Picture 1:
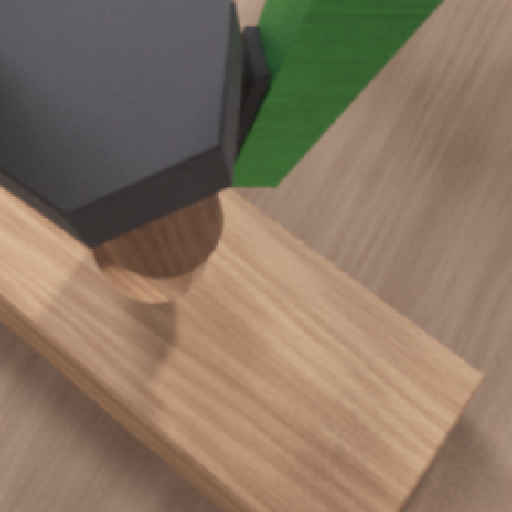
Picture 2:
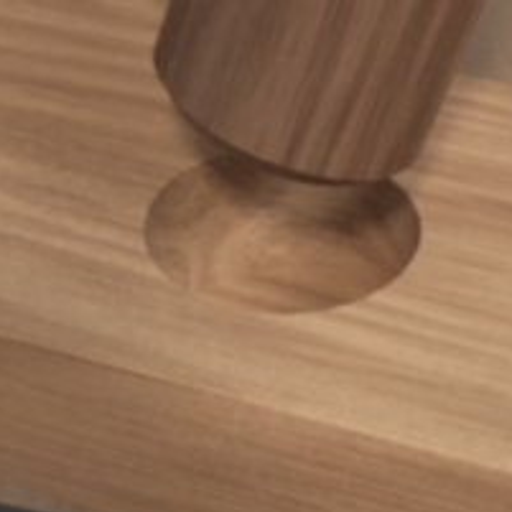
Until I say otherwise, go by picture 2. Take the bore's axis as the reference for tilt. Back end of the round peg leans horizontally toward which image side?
Right
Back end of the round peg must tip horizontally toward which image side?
Left
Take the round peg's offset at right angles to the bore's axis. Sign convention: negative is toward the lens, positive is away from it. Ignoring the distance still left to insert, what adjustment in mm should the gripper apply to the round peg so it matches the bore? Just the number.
1.0
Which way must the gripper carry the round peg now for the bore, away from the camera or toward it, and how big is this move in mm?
Away from the camera, 1.0 mm.
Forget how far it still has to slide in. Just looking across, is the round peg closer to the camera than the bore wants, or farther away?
closer
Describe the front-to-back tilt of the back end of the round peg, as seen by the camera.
Leaning away from the camera
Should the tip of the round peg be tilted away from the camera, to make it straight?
Yes
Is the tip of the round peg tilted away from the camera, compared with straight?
No
